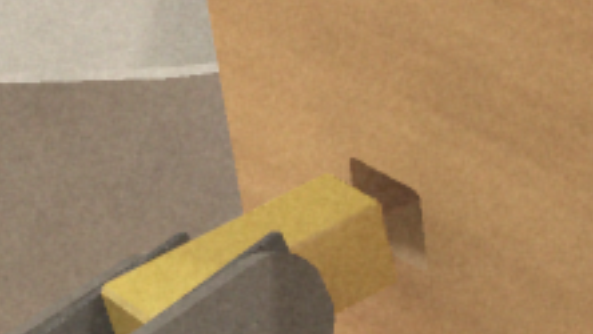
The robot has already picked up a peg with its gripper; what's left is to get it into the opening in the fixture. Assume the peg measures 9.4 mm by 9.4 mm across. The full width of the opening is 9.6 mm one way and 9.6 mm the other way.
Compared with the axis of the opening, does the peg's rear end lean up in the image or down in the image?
up
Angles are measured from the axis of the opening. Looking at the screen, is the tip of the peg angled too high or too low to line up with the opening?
Too low
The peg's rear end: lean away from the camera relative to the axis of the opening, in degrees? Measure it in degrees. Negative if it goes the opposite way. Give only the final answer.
8
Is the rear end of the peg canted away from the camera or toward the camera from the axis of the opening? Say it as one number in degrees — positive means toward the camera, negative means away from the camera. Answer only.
-8
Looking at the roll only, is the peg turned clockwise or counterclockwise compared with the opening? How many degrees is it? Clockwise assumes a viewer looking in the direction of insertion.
9° counterclockwise
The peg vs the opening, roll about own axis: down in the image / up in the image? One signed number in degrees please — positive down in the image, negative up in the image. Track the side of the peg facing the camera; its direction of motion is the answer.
-9
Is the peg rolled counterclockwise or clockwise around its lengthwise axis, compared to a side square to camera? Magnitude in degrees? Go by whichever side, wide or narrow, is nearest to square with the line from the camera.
32° clockwise
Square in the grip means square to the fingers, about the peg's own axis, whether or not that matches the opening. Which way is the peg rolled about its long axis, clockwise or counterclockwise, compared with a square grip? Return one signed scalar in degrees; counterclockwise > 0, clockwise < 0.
-15
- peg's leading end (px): [365, 225]
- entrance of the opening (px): [388, 214]
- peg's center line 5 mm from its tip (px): [322, 247]
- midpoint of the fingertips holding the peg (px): [255, 286]
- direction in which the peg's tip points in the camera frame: [0.77, -0.49, 0.41]
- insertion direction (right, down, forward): [0.65, -0.55, 0.52]
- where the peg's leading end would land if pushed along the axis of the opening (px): [380, 216]
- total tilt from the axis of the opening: 10°
